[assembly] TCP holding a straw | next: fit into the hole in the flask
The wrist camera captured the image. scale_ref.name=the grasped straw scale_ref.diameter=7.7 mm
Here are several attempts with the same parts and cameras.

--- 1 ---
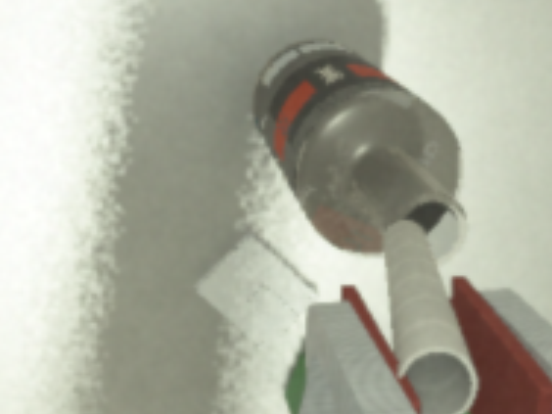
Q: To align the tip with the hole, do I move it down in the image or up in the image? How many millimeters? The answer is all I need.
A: 1.5 mm up
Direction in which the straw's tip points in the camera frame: [0.21, -0.14, 0.97]

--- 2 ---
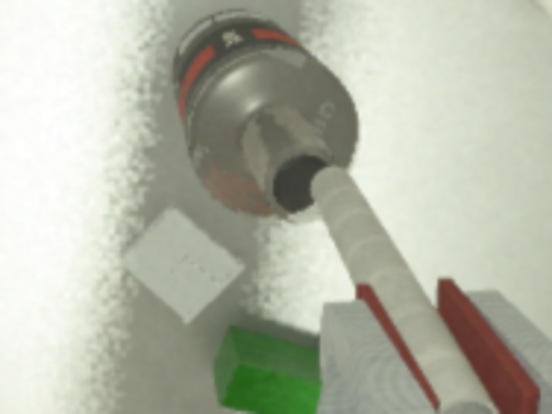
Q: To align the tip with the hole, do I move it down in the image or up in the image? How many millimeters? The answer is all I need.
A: 0.3 mm down
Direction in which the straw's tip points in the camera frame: [0.01, -0.32, 0.95]
